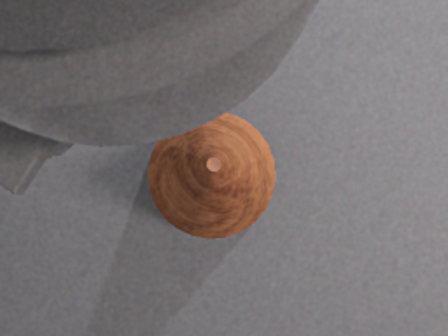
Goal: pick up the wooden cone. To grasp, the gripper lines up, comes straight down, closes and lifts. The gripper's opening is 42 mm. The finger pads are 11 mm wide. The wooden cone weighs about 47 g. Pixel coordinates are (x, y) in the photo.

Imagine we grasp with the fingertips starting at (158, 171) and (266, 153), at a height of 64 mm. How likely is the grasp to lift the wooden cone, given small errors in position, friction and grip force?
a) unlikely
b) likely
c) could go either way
b
